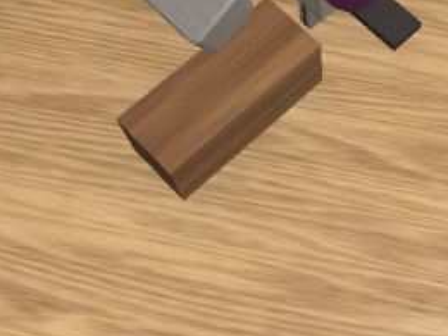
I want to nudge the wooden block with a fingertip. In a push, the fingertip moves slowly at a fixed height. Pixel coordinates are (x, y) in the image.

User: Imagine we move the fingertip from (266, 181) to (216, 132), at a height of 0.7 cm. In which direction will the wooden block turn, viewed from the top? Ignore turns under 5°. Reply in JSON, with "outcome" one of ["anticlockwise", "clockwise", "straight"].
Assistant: {"outcome": "clockwise"}
